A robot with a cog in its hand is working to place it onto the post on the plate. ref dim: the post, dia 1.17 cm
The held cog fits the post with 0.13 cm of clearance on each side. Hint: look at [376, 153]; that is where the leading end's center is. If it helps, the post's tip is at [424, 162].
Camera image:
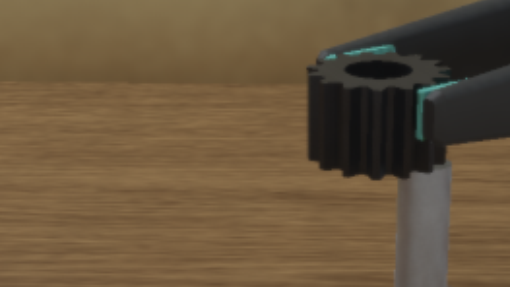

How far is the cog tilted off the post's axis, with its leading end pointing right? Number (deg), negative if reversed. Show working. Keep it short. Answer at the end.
Leading end at [376, 153]
10 mm back along its center line: [377, 109]
If it were straight, that would be at [377, 107]
The difference has a component of 0.2 px right
At about 4.78 px/mm, that's 0.2 / 4.78 = 0.0 mm
Its rear end leans asin(0.0 / 10) = 0° that way
Final answer: 0

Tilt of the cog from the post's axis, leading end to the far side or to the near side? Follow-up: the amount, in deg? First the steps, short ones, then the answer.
Leading end at [376, 153]
10 mm back along its center line: [377, 109]
If it were straight, that would be at [377, 107]
The difference has a component of 1.0 px to the near side
At about 1.05 px/mm, that's 1.0 / 1.05 = 1.0 mm
Its rear end leans asin(1.0 / 10) = 6° that way, so its leading end points to the far side
Final answer: far side, 6°

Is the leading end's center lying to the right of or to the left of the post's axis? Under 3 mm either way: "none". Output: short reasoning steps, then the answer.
Leading end at [376, 153], post at [424, 162]
Gap along the axis ≈ 3.2 mm
Pushed straight on, it lands at [376, 168]
Its miss has a component of 48.6 px left
Scale that way ≈ 4.66 px/mm
Offset = 48.6 / 4.66 = 10.4 mm
Final answer: left

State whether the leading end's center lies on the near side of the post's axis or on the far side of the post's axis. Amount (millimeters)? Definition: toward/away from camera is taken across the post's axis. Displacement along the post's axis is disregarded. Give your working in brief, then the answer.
Leading end at [376, 153], post at [424, 162]
Gap along the axis ≈ 3.2 mm
Pushed straight on, it lands at [376, 168]
Its miss has a component of 7.0 px to the near side
Scale that way ≈ 1.29 px/mm
Offset = 7.0 / 1.29 = 5.4 mm
Final answer: near side, 5.4 mm

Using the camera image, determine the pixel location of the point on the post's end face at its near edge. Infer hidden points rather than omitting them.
[425, 170]

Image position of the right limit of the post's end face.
[451, 163]

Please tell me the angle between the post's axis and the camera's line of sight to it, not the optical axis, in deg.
74°

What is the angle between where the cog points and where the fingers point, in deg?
90°

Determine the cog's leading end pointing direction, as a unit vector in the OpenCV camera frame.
[0.01, 0.94, 0.33]

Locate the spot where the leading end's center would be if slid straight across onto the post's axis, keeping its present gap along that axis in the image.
[425, 148]
